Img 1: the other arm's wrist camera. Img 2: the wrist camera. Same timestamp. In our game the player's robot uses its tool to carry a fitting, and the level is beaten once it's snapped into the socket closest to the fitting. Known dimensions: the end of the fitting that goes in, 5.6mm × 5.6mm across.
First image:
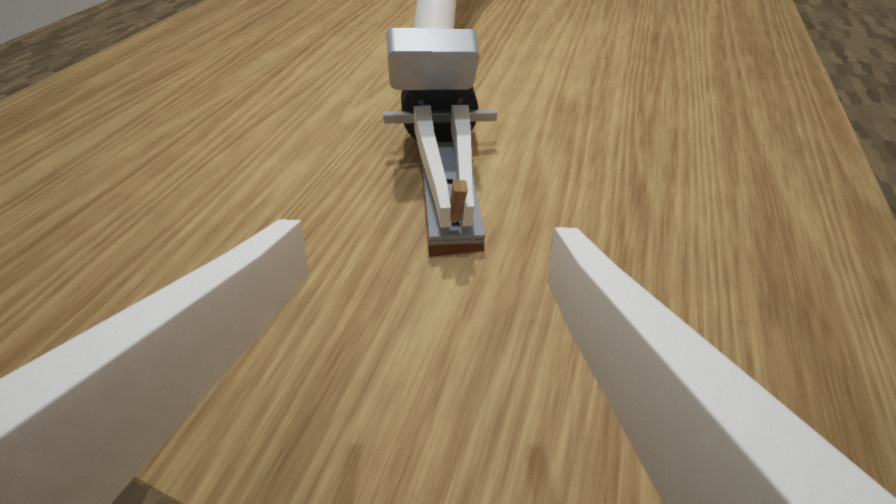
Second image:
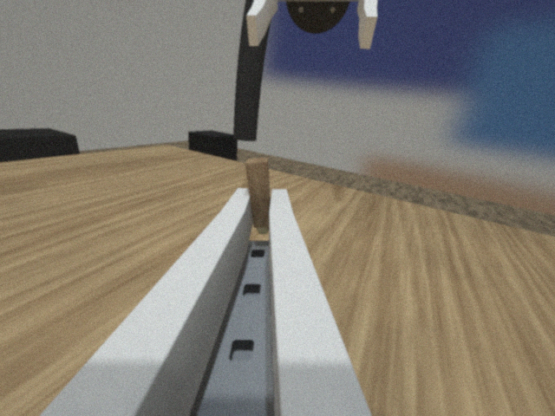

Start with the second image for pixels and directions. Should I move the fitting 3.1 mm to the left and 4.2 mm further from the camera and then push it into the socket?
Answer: No. That move goes the wrong way. Tilt the fitting's back end 3° to the right and 2° nearer to the camera, pivoting on its tip. Shift the fitting 3.1 mm to the left and 4.2 mm nearer to the camera. Then guide it straight in.
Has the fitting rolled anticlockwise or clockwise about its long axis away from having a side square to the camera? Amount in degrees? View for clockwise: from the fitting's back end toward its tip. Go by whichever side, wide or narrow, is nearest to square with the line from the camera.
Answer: Hard to tell from this view: probably between 15° clockwise and 19° anticlockwise. I'd look again from closer, or from another side.
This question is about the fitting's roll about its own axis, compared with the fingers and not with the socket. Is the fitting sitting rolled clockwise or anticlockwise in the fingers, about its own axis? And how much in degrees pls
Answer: Can't tell exactly from this view: probably between 28° clockwise and 7° anticlockwise. A closer look or another angle would help.
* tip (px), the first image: (453, 220)
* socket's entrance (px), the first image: (455, 223)
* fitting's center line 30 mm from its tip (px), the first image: (459, 189)
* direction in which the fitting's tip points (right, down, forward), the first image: [-0.13, 0.60, 0.79]
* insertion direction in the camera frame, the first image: [-0.07, 0.63, 0.78]
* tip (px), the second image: (263, 232)
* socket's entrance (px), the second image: (257, 253)
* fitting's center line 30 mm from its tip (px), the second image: (257, 168)
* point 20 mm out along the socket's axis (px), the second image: (255, 213)
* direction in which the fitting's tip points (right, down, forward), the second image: [0.06, 0.93, 0.36]
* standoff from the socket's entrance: 8.3 mm
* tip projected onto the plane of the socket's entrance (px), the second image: (264, 248)
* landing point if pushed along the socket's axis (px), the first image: (452, 228)
